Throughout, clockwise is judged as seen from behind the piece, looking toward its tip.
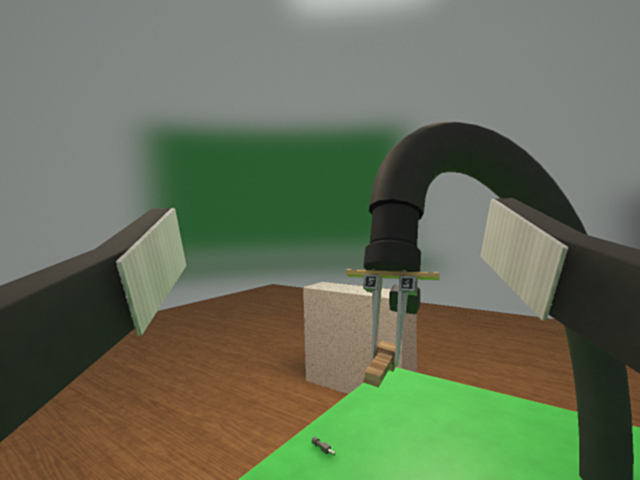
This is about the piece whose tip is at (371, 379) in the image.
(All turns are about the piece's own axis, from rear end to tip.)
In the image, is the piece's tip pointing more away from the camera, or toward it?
toward
